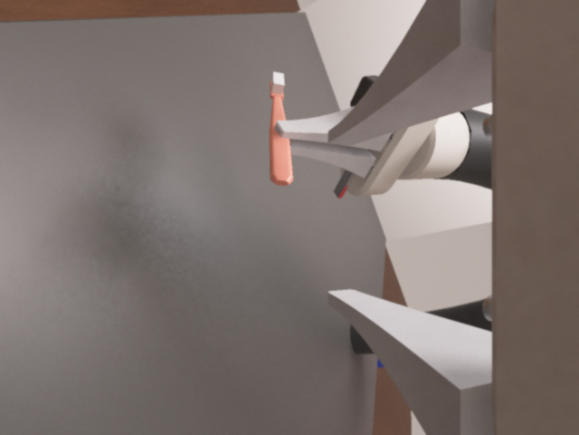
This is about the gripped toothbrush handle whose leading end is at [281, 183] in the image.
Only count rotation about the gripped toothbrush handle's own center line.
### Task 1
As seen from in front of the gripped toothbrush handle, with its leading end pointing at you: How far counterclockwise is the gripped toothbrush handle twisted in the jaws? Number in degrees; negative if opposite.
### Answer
6
